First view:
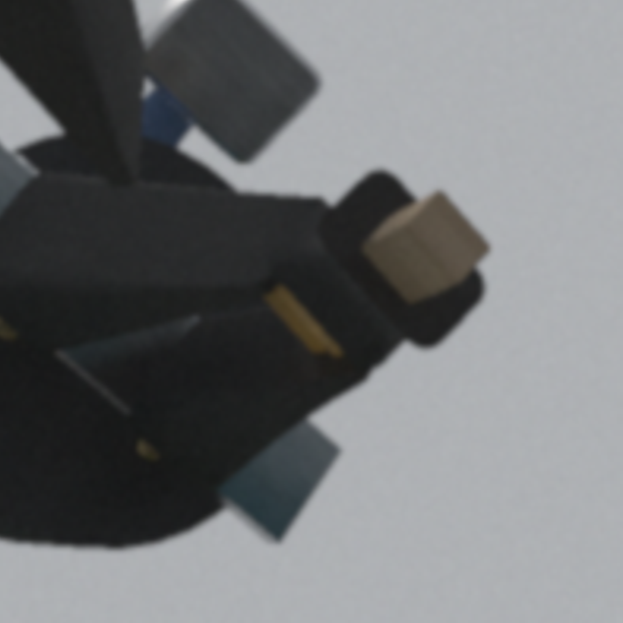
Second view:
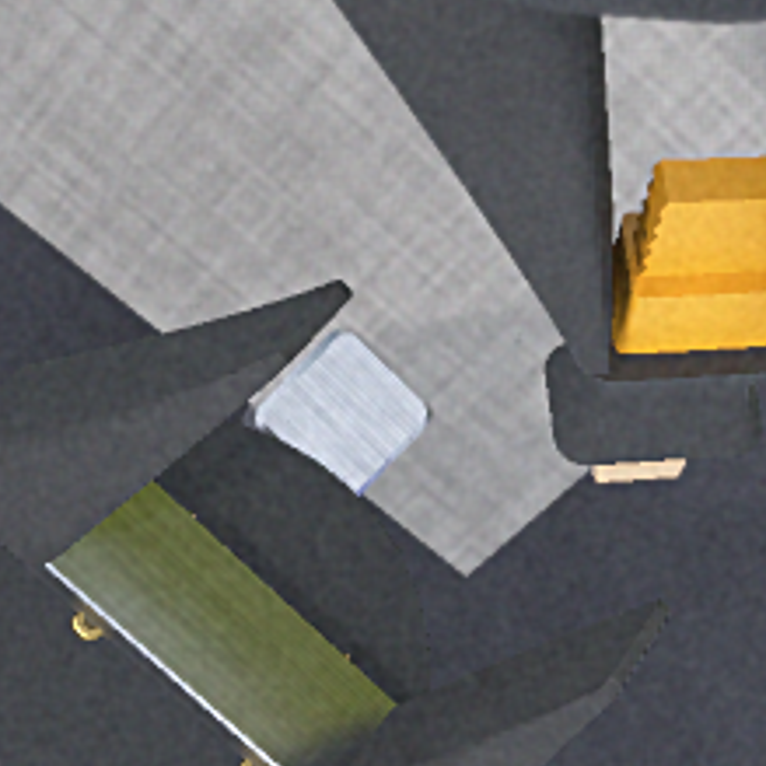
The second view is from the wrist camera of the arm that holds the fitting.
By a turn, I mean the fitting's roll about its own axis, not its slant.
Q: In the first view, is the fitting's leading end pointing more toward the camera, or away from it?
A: Toward
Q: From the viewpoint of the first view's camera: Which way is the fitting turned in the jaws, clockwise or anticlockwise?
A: Clockwise
